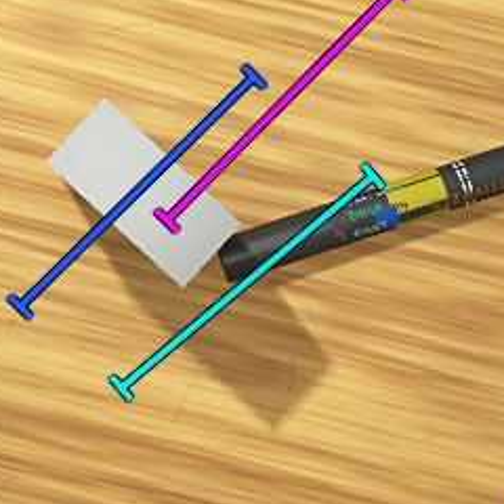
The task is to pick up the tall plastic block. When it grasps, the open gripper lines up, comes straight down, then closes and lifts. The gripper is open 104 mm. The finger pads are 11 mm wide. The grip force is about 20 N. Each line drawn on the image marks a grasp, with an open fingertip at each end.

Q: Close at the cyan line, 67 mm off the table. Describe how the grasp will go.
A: The fingers miss it, and close on air.
